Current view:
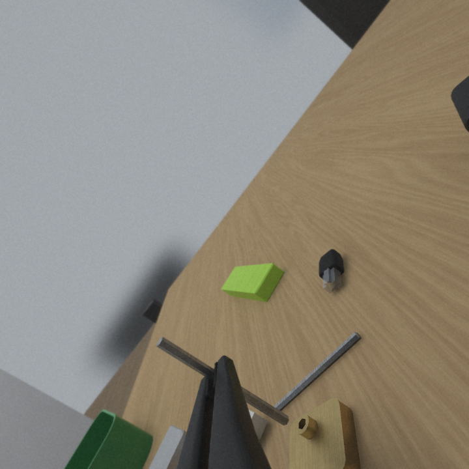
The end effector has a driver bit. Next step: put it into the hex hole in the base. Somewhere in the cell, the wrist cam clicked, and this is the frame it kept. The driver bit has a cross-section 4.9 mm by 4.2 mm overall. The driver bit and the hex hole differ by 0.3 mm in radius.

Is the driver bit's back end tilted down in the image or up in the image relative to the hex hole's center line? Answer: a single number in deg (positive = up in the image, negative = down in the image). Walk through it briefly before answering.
Tip at (286, 420)
50 mm back along its center line: (202, 368)
If it were straight, that would be at (202, 368)
The difference has a component of 0.0 px up in the image
At about 2.33 px/mm, that's 0.0 / 2.33 = 0.0 mm
Its back end leans asin(0.0 / 50) = 0° that way
=> 0
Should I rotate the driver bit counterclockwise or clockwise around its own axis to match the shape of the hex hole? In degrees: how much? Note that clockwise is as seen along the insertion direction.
Hard to tell from this view: somewhere between 43° clockwise and 4° clockwise. I'd look again from closer, or from another side.
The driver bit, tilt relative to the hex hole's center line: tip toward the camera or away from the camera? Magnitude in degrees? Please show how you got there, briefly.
Tip at (286, 420)
50 mm back along its center line: (202, 368)
If it were straight, that would be at (202, 368)
The difference has a component of 0.0 px toward the camera
At about 0.69 px/mm, that's 0.0 / 0.69 = 0.0 mm
Its back end leans asin(0.0 / 50) = 0° that way
=> 0°
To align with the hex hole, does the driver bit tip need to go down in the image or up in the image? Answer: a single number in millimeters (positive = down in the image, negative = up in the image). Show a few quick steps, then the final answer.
Tip at (286, 420), hex hole at (302, 423)
Gap along the axis ≈ 9.4 mm
Pushed straight in, it lands at (301, 430)
Its miss has a component of 6.1 px down in the image
Scale that way ≈ 2.18 px/mm
Offset = 6.1 / 2.18 = 2.8 mm
=> -2.8
